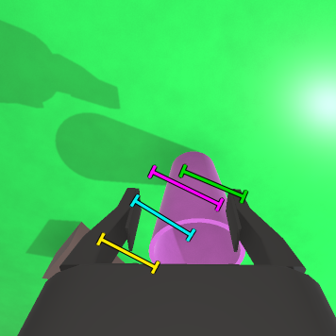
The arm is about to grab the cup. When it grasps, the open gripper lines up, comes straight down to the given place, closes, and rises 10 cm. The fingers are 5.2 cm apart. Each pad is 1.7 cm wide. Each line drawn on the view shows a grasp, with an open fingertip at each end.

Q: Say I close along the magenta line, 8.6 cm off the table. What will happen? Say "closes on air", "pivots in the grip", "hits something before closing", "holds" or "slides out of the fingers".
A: hits something before closing
